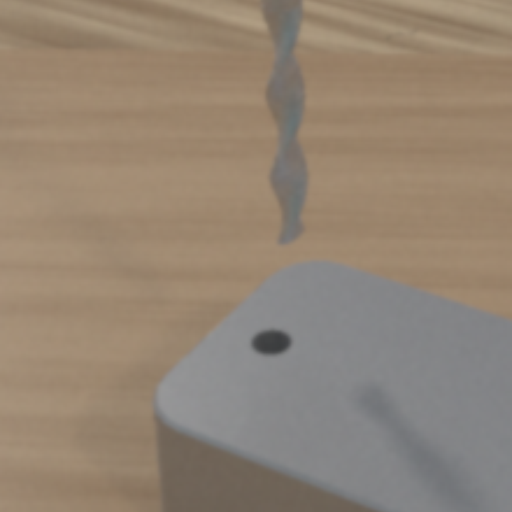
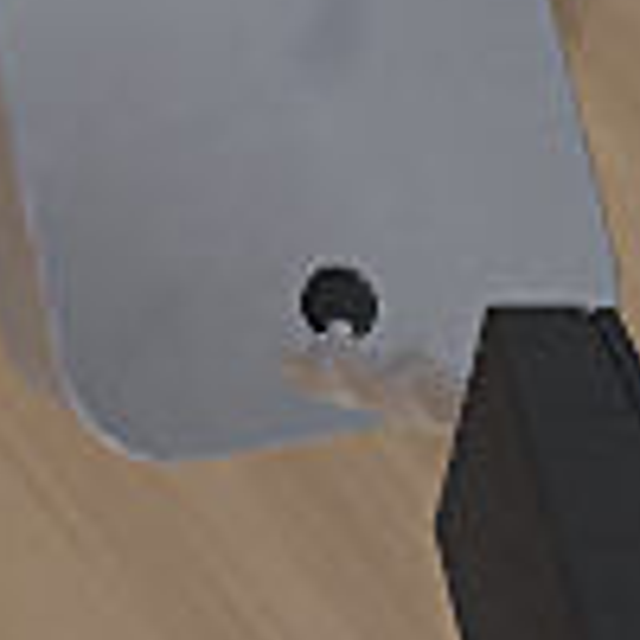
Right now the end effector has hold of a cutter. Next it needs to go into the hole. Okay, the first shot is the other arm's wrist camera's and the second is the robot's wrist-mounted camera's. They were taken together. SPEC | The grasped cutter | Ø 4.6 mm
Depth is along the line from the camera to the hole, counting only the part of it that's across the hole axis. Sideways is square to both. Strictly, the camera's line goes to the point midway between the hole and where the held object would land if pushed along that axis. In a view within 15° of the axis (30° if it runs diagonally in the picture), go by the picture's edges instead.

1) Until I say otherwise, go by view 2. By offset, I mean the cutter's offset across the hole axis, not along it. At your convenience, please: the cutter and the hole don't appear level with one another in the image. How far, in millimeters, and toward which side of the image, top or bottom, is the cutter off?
Toward the bottom, 3.4 mm

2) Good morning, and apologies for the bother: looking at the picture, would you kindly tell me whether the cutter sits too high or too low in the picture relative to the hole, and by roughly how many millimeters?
Too low, by 3.4 mm

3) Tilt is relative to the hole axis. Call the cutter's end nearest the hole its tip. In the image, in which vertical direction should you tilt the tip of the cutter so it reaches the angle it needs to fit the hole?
Up

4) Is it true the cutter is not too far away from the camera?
Yes

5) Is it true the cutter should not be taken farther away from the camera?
No
